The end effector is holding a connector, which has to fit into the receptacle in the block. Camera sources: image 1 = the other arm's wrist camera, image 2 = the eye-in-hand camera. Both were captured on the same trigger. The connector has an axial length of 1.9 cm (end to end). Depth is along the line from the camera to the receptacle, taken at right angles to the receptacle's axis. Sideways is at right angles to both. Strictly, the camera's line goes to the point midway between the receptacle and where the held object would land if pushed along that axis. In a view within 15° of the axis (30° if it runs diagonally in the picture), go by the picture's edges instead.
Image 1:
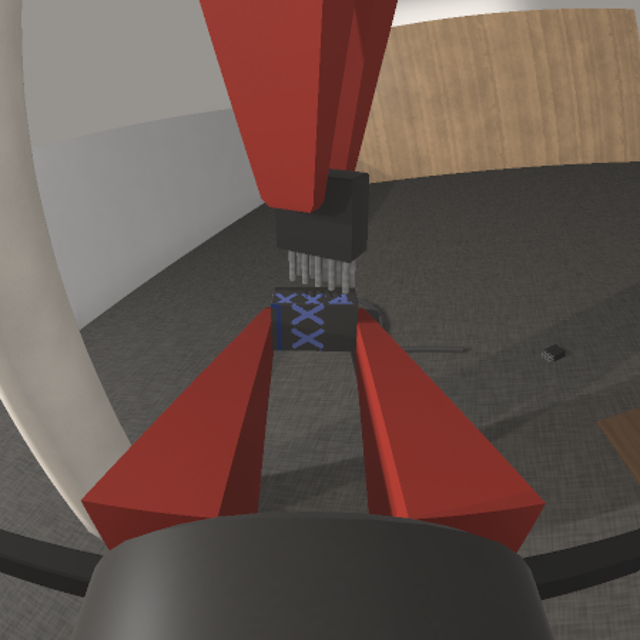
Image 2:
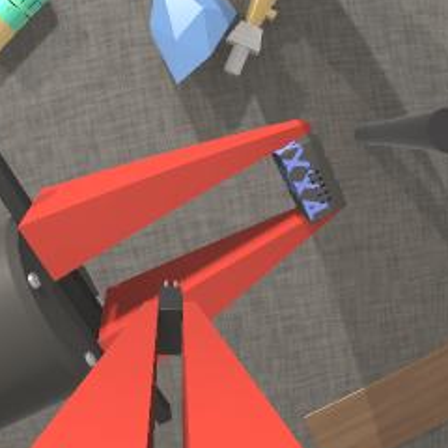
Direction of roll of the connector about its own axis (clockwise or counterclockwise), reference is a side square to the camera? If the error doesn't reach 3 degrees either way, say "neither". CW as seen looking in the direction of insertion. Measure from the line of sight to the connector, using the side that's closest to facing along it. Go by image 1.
Clockwise

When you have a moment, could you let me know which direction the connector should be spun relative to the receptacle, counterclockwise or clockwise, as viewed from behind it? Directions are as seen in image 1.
Counterclockwise

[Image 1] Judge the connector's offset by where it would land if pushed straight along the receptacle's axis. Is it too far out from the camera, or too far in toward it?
Too far in toward the camera, 56 mm.

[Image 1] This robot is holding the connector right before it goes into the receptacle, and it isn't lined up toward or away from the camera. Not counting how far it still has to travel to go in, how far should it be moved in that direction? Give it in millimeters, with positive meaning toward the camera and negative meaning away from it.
-56 mm

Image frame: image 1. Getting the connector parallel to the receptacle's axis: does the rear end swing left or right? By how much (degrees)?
Right, 1.0 degrees

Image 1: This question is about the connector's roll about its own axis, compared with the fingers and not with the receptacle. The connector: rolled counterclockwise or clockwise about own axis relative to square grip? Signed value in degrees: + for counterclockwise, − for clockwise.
0.0

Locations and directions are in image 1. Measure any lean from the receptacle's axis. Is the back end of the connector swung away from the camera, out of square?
No

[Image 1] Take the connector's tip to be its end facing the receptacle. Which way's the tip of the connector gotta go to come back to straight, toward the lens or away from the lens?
Toward
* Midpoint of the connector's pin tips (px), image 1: (321, 283)
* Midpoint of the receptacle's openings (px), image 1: (323, 294)
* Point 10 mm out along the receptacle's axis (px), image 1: (324, 263)
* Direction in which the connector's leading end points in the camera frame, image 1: [0.01, 0.89, 0.46]
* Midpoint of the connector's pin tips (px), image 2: (170, 298)
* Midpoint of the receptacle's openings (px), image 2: (320, 187)
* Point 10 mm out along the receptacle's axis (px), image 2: (330, 196)
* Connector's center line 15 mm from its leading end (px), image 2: (170, 324)
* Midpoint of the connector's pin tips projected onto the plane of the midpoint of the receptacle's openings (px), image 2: (164, 264)
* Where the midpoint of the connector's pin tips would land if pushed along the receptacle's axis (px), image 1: (319, 402)
